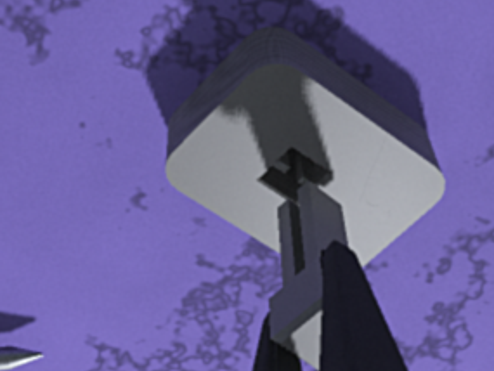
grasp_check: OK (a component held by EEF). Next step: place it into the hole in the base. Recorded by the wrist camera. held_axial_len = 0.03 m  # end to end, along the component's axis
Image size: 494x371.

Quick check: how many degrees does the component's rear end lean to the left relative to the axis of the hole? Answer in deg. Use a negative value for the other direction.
+1.2

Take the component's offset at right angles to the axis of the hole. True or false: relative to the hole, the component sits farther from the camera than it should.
True

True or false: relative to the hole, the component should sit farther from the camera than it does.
False

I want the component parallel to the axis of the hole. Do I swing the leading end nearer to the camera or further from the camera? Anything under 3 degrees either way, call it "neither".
neither

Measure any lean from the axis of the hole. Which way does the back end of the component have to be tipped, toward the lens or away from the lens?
Away from the lens

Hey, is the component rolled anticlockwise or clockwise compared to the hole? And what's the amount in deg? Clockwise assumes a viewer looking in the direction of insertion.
2.0 degrees clockwise

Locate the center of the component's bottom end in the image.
(309, 205)

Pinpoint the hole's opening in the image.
(294, 176)

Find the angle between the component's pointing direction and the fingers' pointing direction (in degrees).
1.1

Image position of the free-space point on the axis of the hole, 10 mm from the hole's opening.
(299, 216)

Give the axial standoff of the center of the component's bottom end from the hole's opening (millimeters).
2.7

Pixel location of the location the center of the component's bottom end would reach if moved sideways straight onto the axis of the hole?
(295, 186)

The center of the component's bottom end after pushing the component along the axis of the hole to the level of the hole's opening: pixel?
(307, 194)
